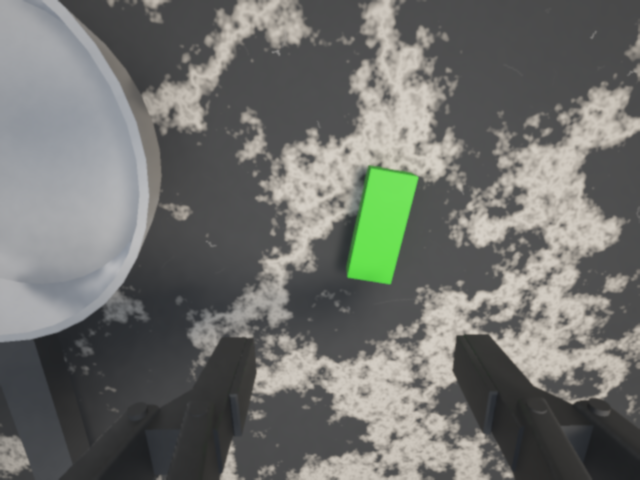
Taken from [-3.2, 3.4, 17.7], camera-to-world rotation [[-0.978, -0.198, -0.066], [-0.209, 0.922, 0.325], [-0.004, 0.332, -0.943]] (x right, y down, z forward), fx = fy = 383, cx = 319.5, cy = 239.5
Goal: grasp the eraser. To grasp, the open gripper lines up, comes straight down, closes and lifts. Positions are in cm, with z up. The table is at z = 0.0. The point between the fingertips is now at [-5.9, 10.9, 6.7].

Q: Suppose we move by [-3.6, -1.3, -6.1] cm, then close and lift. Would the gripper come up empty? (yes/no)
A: yes
